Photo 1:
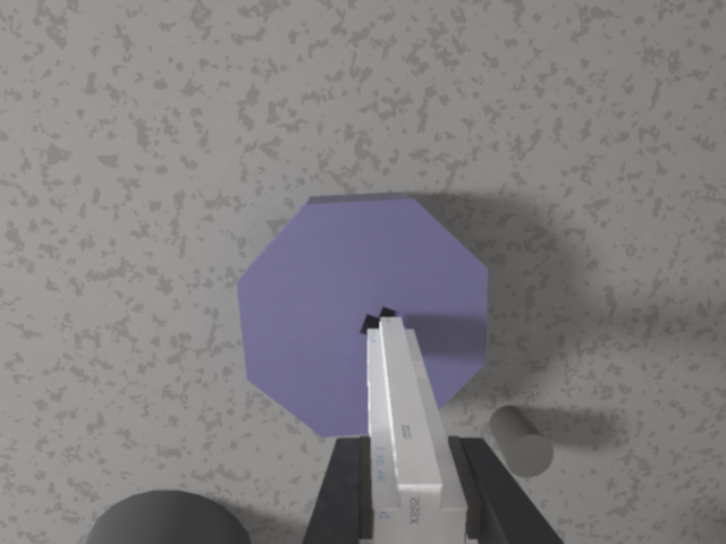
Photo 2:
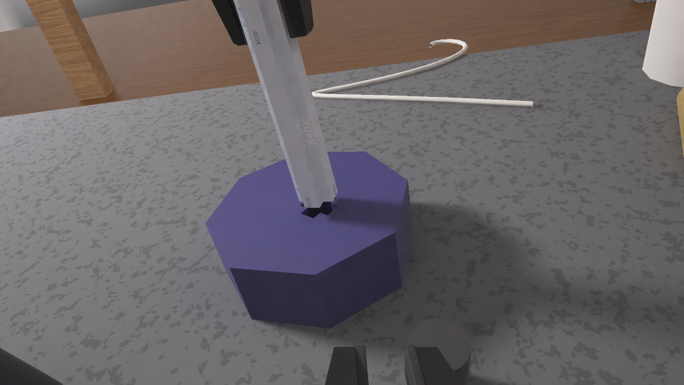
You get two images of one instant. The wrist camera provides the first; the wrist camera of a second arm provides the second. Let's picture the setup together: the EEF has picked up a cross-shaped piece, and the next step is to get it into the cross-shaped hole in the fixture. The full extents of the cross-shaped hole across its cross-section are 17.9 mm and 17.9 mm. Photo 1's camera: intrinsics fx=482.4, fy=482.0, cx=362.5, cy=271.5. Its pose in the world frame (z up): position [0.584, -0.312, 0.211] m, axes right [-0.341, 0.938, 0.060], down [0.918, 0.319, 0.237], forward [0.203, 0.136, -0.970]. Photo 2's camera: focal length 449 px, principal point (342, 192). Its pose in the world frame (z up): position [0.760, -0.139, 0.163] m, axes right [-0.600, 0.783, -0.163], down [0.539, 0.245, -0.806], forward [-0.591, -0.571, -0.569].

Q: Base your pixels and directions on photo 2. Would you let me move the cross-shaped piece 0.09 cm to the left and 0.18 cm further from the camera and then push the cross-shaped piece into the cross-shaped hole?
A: No. Swing the cross-shaped piece's rear end 3 degrees to the right and 2 degrees nearer to the camera, pivoting on its tip. Roll it 20 degrees clockwise, as seen from its rear end. Then make that move, and push it straight in.

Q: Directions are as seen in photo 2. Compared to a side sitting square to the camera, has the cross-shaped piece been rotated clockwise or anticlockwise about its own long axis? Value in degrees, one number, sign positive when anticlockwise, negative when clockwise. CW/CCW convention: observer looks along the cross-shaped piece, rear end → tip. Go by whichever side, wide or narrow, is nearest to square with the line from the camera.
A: -29
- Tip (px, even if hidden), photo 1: (390, 338)
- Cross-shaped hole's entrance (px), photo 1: (384, 330)
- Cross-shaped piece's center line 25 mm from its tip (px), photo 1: (394, 365)
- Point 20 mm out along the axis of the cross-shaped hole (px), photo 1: (390, 350)
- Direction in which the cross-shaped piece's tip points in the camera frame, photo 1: [0.00, -0.22, 0.98]
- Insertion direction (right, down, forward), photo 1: [-0.06, -0.24, 0.97]
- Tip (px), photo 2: (318, 197)
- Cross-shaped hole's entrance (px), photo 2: (318, 205)
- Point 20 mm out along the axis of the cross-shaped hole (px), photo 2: (310, 171)
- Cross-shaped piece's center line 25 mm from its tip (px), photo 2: (305, 152)
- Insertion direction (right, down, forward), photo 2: [0.16, 0.81, 0.57]
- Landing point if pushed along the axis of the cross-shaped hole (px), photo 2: (321, 207)
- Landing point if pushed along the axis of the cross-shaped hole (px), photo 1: (388, 333)
